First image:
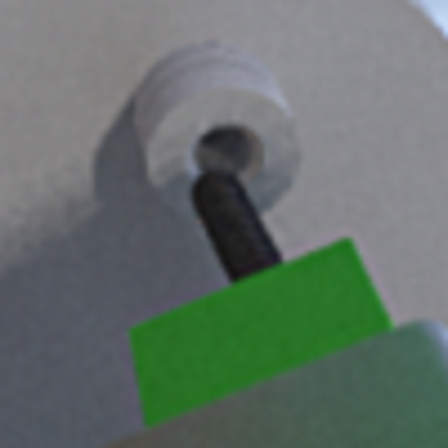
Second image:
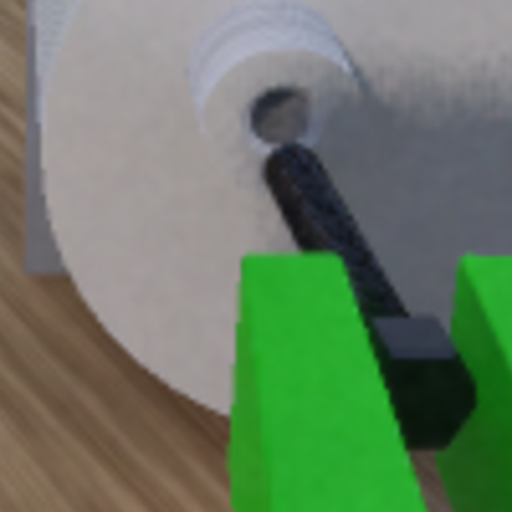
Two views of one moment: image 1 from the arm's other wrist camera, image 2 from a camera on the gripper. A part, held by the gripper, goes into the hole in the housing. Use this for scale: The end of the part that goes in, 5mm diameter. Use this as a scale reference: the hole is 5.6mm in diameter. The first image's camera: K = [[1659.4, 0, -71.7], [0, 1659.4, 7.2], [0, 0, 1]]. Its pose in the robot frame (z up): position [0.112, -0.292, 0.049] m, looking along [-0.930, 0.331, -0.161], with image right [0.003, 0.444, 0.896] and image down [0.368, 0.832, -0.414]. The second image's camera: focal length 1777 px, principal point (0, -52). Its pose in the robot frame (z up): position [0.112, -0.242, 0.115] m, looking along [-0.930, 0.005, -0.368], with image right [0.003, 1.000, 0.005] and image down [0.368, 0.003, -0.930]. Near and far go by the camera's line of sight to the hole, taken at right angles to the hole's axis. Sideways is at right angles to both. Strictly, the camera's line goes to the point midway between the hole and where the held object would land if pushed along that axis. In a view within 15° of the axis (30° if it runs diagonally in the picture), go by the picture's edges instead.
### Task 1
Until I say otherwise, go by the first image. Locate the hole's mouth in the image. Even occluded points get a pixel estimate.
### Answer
(224, 157)
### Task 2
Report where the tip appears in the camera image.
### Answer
(214, 189)
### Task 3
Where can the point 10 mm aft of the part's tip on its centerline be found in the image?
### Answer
(244, 247)
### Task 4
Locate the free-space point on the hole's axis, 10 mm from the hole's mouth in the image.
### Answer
(243, 209)
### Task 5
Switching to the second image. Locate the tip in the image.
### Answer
(290, 168)
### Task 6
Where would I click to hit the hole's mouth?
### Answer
(283, 122)
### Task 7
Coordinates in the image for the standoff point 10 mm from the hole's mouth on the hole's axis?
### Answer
(301, 178)
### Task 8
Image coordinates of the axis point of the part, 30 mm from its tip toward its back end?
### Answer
(388, 347)
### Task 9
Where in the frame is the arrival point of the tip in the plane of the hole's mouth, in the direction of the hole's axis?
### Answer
(281, 141)
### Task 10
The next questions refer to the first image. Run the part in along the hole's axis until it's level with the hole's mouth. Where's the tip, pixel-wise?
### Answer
(206, 165)
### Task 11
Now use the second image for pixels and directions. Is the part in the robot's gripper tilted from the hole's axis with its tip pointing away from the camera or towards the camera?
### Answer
away
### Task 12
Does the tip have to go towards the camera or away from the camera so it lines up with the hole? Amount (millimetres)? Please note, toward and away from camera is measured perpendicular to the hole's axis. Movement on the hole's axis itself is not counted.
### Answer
towards, 2 mm
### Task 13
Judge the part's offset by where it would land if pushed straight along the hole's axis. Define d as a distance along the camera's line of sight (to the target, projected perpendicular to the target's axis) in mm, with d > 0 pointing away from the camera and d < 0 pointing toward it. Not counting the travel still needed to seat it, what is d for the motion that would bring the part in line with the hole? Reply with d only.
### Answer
-2
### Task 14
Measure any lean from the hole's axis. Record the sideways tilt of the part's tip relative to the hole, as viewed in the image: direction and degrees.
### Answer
Left, 5°
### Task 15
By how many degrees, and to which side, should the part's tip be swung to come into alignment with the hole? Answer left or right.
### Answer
5 degrees, right
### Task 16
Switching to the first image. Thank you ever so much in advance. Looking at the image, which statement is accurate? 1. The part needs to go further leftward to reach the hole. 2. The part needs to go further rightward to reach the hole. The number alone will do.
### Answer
2
